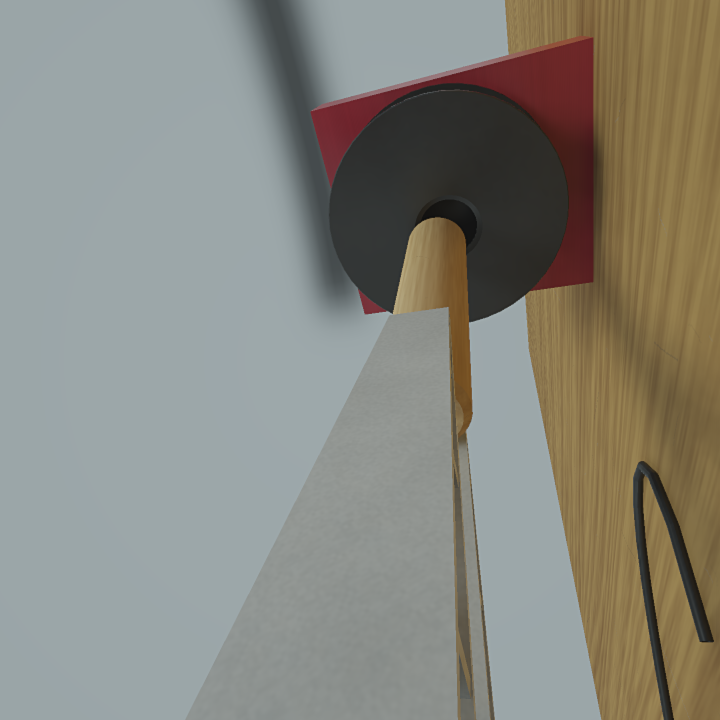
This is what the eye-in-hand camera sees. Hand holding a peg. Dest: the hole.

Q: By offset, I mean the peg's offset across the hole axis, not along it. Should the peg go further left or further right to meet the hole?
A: right
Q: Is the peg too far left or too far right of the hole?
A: left
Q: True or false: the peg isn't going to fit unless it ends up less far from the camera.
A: True
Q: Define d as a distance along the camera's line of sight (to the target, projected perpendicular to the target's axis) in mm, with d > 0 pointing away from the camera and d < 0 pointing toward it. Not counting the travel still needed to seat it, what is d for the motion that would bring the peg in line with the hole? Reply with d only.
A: -4.1
